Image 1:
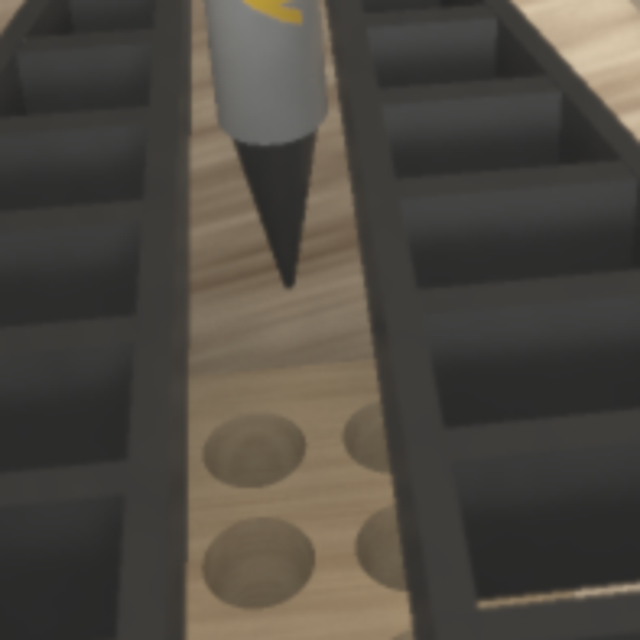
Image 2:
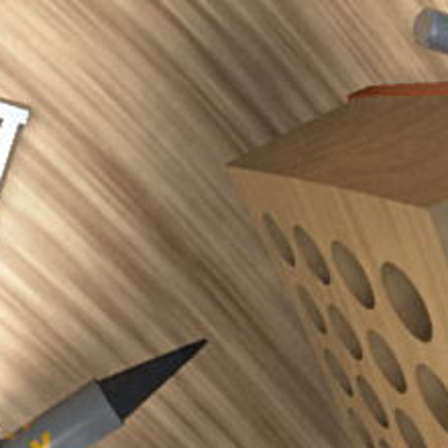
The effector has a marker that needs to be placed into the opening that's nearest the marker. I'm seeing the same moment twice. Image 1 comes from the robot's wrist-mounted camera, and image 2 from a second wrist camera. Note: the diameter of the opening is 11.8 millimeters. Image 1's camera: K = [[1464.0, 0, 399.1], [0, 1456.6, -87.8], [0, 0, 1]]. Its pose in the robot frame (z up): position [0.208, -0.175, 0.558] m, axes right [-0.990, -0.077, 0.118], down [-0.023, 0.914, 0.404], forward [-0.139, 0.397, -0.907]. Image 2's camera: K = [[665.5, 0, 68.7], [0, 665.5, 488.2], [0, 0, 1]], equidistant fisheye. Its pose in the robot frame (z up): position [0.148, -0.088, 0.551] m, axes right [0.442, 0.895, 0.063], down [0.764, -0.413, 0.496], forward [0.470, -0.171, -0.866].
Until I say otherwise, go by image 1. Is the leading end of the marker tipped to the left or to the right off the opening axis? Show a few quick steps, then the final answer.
Leading end at (289, 286)
30 mm back along its center line: (267, 53)
If it were straight, that would be at (274, 46)
The difference has a component of 8.2 px to the left
At about 10.03 px/mm, that's 8.2 / 10.03 = 0.8 mm
Its back end leans asin(0.8 / 30) = 2° that way, so its leading end points to the right
Final answer: Right
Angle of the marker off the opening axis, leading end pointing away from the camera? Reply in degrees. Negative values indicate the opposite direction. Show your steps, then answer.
If it were straight, the marker would be seen about 52° from end-on
It's seen about 49° from end-on
Its back end leans 52 - 49 = 3° nearer to the camera, so its leading end points further from the camera
Final answer: 3
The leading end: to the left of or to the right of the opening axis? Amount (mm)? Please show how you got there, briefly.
Leading end at (289, 286), opening at (254, 449)
Gap along the axis ≈ 22.2 mm
Pushed straight in, it lands at (298, 441)
Its miss has a component of 44.6 px to the right
Scale that way ≈ 8.77 px/mm
Offset = 44.6 / 8.77 = 5.1 mm
Final answer: 5.1 mm right
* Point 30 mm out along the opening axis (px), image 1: (238, 234)
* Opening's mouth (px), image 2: (311, 309)
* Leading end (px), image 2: (206, 340)
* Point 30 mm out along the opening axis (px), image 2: (185, 380)
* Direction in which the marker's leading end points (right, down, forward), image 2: [0.83, -0.52, -0.19]
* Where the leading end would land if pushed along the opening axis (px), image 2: (300, 287)
